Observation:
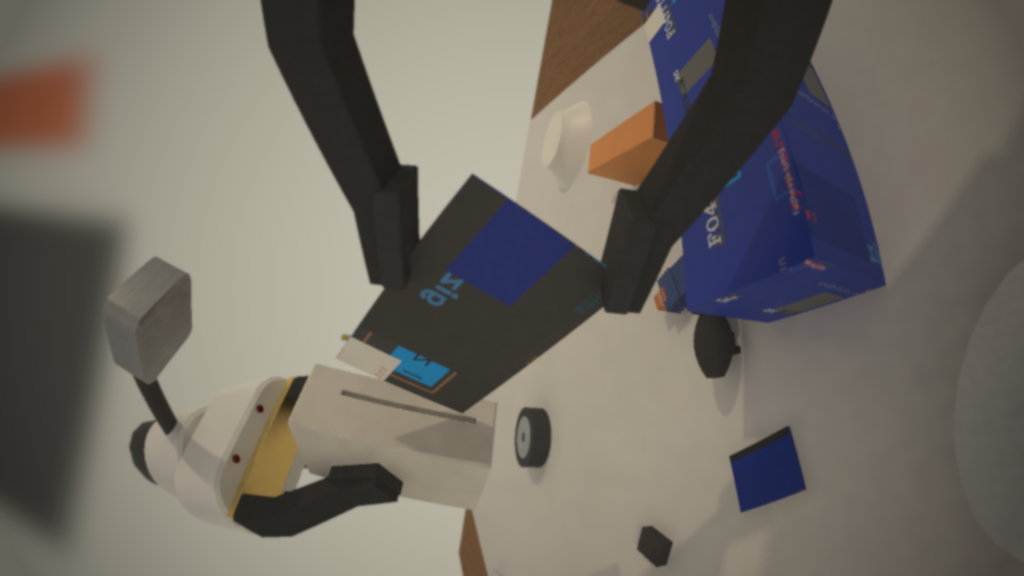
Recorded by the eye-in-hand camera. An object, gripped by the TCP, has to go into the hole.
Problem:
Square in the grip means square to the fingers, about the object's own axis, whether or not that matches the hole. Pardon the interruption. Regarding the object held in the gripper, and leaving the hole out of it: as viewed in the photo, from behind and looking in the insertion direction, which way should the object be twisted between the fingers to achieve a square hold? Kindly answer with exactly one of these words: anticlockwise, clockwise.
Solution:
clockwise
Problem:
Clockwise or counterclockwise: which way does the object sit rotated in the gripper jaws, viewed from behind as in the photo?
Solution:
Counterclockwise
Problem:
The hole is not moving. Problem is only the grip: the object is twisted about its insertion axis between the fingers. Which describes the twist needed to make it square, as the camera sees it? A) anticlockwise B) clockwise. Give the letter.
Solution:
B
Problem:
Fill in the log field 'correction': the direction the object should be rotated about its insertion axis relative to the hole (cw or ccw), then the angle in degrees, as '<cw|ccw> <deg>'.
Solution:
cw 5
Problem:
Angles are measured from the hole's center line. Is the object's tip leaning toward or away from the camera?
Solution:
It's leaning away from the camera.
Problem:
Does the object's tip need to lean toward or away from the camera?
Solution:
It needs to lean toward the camera.
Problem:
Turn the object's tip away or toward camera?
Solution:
toward
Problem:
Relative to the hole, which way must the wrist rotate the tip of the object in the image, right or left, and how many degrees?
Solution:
Right, 26 degrees
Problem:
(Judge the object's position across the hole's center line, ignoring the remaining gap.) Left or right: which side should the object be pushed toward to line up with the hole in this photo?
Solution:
right
